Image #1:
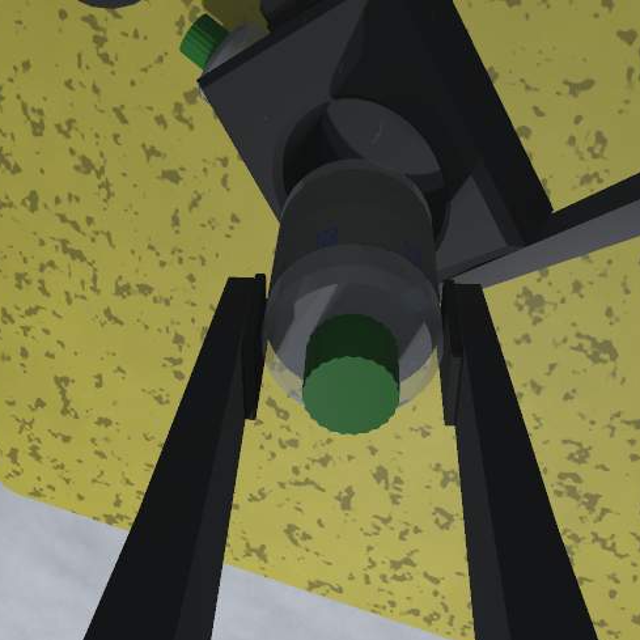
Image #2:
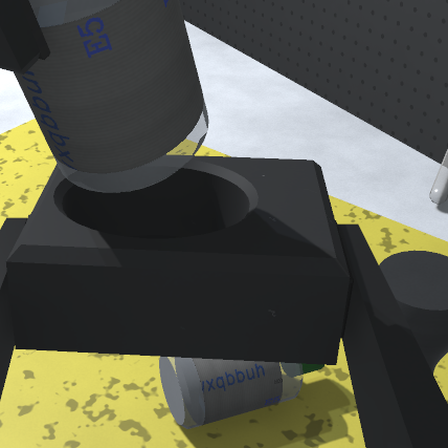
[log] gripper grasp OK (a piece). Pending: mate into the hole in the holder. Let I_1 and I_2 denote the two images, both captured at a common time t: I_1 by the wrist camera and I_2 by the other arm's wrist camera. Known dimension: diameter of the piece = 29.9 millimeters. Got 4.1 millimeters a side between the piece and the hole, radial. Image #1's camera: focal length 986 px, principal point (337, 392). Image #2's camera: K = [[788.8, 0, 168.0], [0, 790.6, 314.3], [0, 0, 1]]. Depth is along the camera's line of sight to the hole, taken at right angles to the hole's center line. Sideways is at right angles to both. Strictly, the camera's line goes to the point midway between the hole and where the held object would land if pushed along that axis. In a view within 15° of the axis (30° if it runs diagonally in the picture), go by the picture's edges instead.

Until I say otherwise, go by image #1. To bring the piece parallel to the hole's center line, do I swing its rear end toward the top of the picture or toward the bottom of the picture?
Up
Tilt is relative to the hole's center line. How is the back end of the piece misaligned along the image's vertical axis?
Tilted down
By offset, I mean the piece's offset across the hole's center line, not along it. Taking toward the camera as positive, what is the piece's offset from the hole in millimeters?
2 mm
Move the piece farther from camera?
Yes
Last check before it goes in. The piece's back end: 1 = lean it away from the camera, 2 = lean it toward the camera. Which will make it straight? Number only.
1
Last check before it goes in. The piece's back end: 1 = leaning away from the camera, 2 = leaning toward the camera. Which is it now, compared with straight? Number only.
2
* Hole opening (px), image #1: (358, 191)
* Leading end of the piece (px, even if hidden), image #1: (356, 225)
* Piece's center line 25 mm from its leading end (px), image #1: (354, 290)
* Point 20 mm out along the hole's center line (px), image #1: (312, 231)
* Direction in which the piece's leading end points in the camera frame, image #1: [0.03, -0.59, 0.80]
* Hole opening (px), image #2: (156, 193)
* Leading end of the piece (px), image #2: (134, 143)
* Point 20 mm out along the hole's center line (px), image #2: (156, 94)
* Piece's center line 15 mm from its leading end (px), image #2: (110, 78)
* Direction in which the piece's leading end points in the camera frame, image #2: [0.24, 0.59, 0.77]
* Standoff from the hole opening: 12 mm
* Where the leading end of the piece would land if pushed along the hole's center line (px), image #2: (134, 199)
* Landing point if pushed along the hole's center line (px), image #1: (380, 202)
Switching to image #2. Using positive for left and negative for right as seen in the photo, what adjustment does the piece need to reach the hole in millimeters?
-4 mm
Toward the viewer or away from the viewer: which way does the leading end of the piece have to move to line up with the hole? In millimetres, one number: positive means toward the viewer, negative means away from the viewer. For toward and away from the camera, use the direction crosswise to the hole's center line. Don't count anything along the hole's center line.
-3
